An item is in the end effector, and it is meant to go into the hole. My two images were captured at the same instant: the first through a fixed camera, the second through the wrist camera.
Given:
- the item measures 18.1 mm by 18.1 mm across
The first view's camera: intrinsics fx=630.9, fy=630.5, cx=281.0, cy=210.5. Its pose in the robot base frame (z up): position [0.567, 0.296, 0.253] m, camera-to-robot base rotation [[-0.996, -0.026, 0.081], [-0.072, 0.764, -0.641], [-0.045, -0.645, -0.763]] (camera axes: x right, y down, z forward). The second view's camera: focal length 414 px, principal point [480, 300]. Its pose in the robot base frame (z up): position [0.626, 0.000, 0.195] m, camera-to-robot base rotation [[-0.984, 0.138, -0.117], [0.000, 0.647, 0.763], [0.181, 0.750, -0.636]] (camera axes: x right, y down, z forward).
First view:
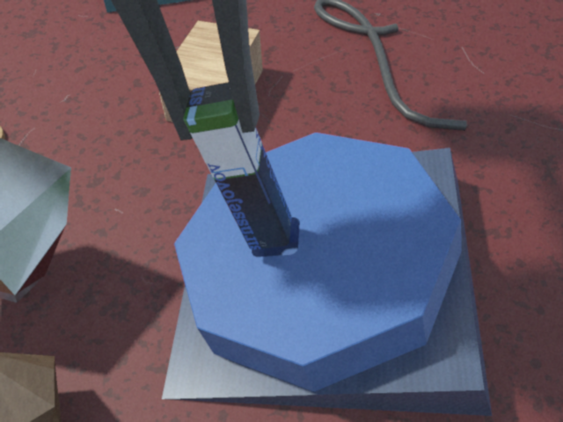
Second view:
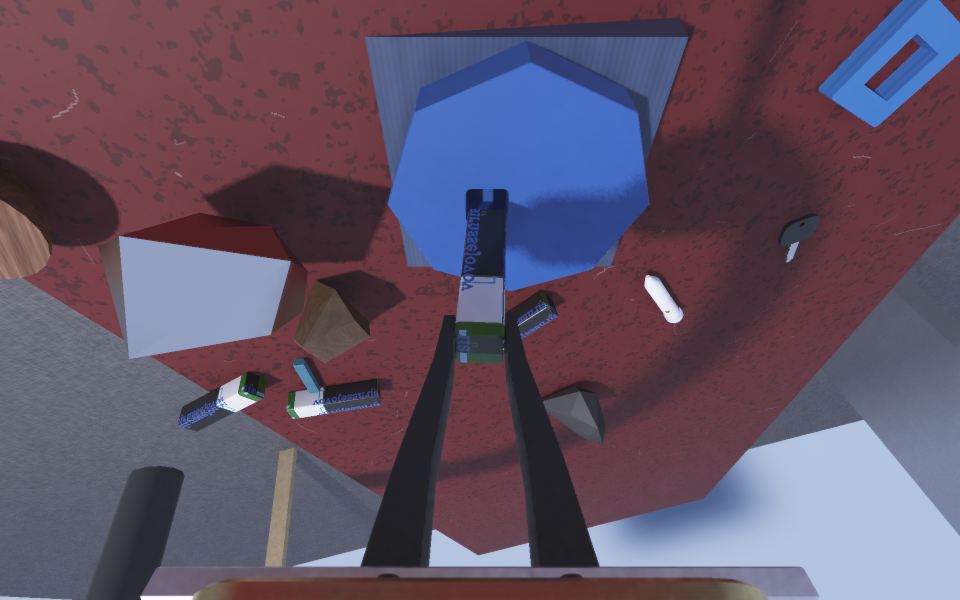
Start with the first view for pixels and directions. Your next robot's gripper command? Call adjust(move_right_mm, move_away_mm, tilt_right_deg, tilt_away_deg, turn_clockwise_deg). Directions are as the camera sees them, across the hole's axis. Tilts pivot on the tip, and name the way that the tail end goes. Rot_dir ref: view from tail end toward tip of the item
adjust(1.4, 3.6, 2, -2, 0)
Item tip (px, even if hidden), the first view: [270, 231]
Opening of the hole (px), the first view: [275, 236]
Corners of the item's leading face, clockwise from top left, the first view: [253, 219], [291, 214], [288, 245], [249, 249]
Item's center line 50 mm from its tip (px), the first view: [232, 148]
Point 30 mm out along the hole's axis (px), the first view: [259, 192]
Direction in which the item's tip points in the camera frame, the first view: [0.27, 0.65, 0.71]
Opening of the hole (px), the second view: [486, 206]
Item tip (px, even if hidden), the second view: [487, 224]
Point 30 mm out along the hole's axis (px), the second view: [487, 248]
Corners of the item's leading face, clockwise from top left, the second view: [469, 209], [505, 210], [503, 238], [469, 237]
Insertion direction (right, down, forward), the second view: [0.00, -0.76, 0.65]
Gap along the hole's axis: 8.5 mm
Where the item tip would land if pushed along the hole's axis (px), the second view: [486, 213]
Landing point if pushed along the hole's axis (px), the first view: [275, 243]

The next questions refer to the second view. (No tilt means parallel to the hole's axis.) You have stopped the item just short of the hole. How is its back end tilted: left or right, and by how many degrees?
Left, 3°

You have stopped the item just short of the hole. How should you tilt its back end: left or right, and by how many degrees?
Right, 3°
